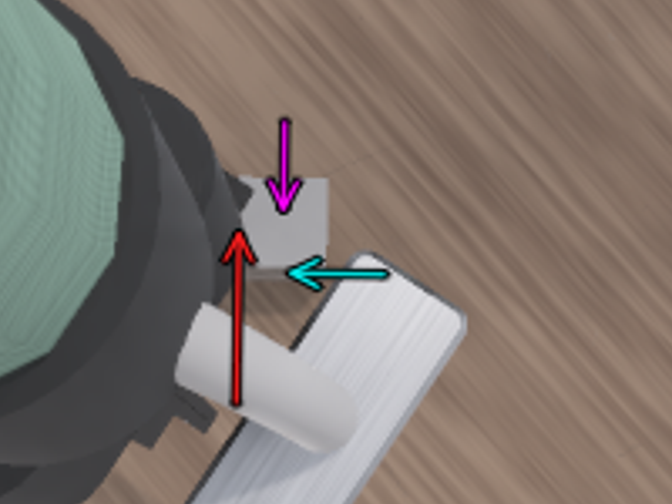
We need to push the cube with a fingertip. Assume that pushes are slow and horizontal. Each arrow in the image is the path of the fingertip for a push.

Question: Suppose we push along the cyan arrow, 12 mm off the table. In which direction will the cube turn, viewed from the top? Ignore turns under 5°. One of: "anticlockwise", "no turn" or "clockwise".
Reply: clockwise
